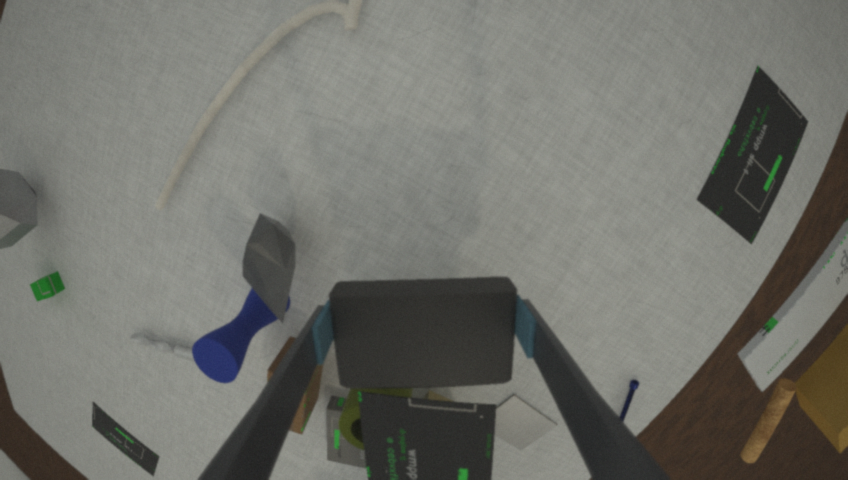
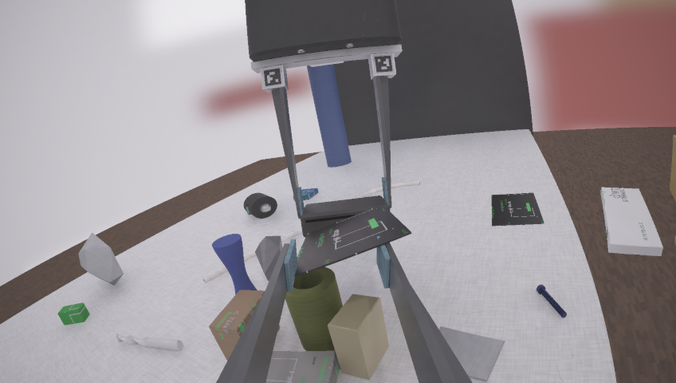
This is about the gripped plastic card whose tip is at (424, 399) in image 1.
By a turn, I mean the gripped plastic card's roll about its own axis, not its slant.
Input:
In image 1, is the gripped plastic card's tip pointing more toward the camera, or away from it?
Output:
toward

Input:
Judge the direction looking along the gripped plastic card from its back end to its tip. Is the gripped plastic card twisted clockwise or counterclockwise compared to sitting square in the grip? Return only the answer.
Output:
counterclockwise
